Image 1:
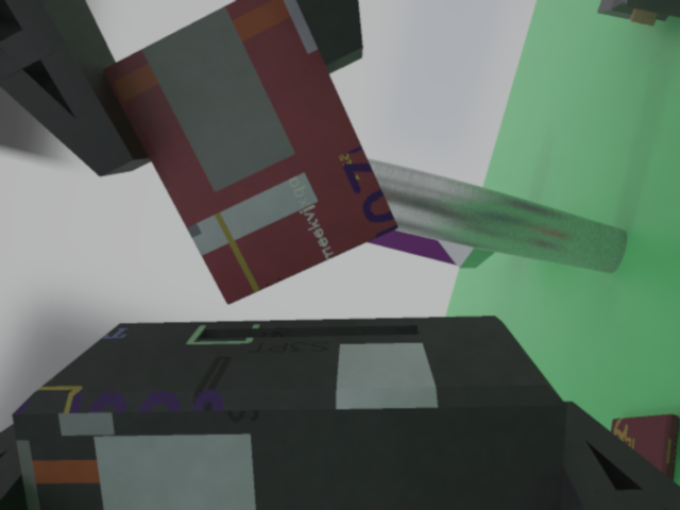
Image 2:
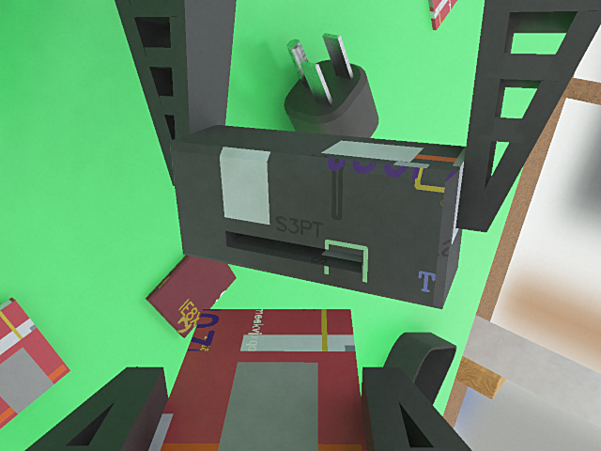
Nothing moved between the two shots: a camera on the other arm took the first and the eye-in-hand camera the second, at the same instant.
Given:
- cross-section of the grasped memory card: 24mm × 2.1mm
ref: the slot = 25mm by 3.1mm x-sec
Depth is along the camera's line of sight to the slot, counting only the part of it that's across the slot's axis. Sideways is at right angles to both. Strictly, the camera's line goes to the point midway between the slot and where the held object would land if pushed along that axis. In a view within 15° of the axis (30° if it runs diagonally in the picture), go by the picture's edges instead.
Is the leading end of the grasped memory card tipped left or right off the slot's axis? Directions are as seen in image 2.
Left
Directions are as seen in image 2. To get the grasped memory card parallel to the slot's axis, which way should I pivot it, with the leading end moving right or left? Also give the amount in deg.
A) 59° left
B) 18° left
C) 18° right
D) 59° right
C
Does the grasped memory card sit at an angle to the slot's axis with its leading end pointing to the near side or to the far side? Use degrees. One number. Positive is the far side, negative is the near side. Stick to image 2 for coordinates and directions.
15
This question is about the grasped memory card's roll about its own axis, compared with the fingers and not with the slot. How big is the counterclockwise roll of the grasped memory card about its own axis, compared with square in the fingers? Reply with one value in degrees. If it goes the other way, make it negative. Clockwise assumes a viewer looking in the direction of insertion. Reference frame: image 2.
0
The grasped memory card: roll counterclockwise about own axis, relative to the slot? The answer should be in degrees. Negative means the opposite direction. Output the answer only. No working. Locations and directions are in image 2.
0
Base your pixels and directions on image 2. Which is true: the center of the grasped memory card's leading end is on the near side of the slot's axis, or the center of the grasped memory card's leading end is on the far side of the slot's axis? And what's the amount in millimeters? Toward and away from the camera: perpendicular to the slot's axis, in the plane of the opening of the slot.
7 mm to the far side
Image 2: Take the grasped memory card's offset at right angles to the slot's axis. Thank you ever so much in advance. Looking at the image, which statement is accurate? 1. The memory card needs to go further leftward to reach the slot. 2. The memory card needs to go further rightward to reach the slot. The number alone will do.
1
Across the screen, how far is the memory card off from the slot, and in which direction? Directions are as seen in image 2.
6 mm to the right
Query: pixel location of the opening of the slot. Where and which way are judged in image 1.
(309, 331)
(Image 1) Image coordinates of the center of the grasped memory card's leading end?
(312, 265)
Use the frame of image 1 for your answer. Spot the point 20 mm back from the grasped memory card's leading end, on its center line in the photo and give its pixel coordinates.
(240, 119)
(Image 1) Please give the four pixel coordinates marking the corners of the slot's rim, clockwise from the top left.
(205, 329), (417, 325), (420, 334), (198, 338)
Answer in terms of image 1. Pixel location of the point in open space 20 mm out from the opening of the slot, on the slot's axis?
(302, 154)
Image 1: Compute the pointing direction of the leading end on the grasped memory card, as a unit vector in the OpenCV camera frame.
[0.42, 0.89, 0.19]
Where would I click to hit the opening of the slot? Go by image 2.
(289, 250)
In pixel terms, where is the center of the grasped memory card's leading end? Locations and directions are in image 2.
(276, 314)
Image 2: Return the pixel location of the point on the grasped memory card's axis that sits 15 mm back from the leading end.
(268, 375)
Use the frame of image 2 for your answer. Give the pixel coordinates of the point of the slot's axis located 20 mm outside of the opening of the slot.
(222, 311)
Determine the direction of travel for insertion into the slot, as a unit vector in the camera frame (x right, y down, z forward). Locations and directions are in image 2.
[0.42, -0.36, 0.83]
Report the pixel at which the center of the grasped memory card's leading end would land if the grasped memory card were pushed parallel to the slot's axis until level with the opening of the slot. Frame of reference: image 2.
(292, 297)
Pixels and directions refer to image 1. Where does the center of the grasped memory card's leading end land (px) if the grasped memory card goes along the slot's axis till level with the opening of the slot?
(314, 308)
